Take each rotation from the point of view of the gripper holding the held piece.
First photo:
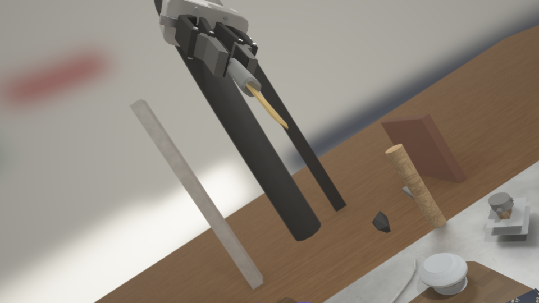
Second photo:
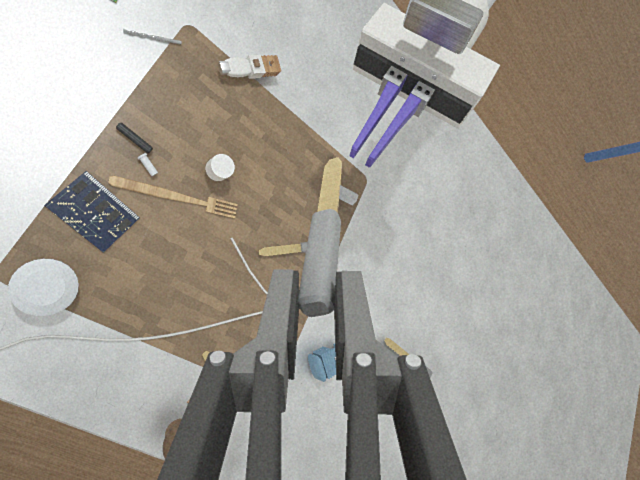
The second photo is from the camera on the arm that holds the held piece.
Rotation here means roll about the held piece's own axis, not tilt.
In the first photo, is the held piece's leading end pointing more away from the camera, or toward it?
toward
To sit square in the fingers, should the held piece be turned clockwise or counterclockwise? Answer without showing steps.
clockwise
